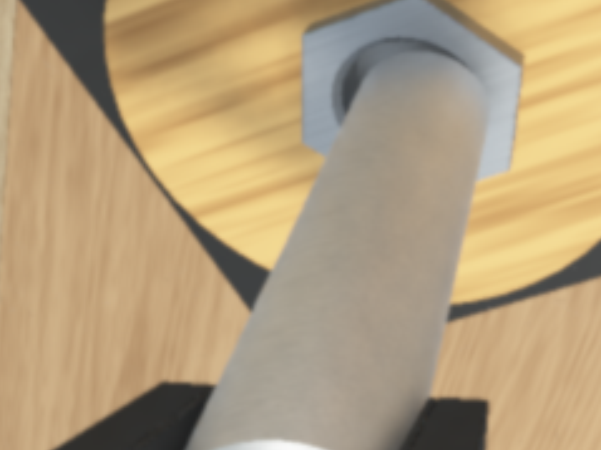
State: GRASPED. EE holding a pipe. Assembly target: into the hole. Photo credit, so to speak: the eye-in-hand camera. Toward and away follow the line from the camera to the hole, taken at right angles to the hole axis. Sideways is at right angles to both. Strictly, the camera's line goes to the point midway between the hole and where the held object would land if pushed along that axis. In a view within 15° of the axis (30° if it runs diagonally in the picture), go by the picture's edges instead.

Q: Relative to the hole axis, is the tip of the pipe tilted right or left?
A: left
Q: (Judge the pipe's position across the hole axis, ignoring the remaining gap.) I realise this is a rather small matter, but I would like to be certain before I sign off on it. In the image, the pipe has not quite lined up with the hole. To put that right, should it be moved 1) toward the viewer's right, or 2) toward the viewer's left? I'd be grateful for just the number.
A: 2
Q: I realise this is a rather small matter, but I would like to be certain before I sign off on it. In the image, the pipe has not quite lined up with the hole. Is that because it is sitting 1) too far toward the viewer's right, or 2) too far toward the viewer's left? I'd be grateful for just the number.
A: 1
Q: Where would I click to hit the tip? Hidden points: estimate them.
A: [424, 109]
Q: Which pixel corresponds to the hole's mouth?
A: [409, 106]
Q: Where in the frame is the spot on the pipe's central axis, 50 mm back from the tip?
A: [384, 227]
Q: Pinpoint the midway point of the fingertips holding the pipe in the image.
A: [323, 425]
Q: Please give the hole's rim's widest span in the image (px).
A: 141 px
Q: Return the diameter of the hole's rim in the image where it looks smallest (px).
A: 117 px
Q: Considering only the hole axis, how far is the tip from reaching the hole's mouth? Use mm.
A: 1.5 mm
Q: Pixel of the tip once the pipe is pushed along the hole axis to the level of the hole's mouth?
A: [425, 106]
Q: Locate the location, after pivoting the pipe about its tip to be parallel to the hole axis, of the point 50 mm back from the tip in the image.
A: [375, 227]
